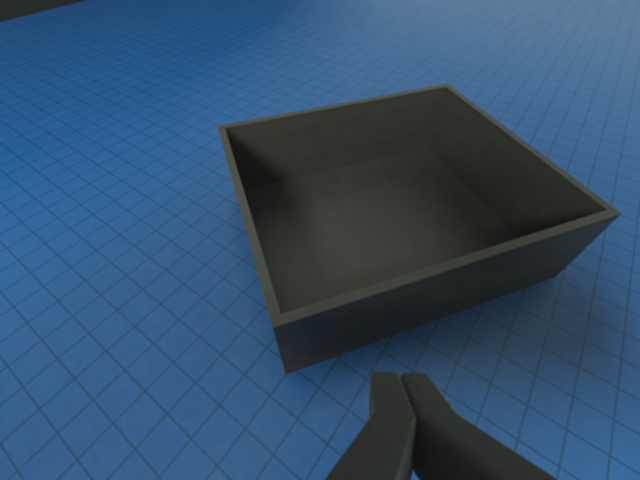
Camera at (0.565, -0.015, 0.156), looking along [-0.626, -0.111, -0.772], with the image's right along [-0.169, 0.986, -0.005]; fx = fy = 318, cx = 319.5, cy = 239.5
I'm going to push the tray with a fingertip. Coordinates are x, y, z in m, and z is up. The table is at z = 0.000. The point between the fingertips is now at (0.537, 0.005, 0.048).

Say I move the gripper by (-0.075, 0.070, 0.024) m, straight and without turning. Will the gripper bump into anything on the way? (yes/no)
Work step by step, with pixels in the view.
Path of the gripper's tip: (398, 399) to (603, 202)
Height above the table: 0.048 m to 0.072 m
Nothing is in the way.
Answer: no

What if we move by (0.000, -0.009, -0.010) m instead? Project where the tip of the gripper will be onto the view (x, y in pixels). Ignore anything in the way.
(366, 402)

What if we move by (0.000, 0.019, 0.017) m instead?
(483, 397)

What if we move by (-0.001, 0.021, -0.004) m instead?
(464, 411)

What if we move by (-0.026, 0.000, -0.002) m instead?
(398, 324)

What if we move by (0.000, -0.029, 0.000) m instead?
(305, 384)

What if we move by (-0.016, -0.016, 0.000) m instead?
(352, 342)

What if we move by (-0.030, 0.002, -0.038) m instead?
(388, 350)
